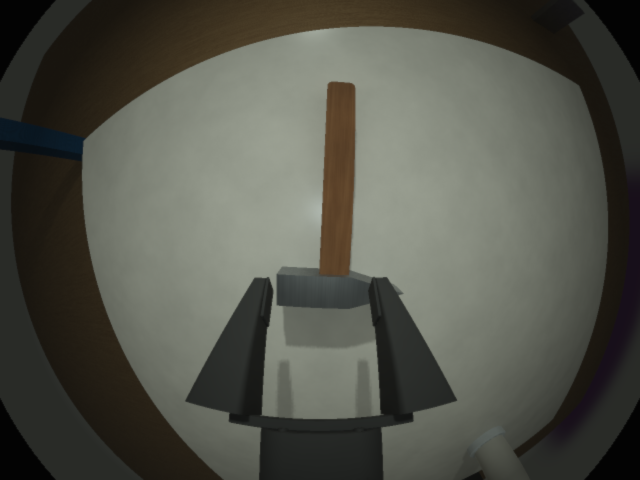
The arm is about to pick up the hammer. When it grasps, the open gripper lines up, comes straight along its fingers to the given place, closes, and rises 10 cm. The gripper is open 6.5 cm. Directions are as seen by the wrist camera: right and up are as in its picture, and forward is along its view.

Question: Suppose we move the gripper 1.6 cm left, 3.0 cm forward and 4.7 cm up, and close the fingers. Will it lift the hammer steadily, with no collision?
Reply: No

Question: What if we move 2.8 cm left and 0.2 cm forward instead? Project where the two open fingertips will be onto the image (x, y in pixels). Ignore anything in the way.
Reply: [234, 281] and [328, 283]

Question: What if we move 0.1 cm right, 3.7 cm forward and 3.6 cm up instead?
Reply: [282, 231] and [362, 231]
